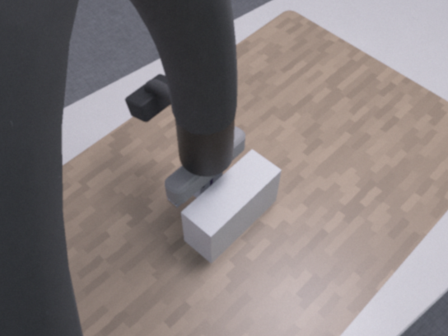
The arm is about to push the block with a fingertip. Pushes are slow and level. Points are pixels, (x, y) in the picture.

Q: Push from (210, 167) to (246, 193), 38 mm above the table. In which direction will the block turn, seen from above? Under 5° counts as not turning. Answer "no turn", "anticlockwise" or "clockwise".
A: clockwise
